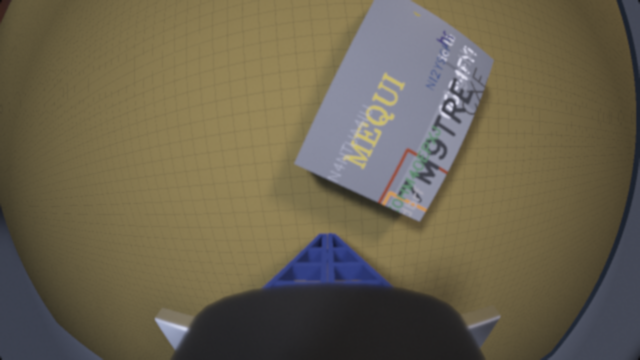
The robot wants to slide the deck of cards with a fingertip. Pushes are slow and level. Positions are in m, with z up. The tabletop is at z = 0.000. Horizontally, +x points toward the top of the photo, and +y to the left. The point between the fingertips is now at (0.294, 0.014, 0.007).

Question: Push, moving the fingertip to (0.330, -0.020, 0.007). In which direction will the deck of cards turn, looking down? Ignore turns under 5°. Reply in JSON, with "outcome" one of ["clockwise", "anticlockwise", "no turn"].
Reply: {"outcome": "anticlockwise"}
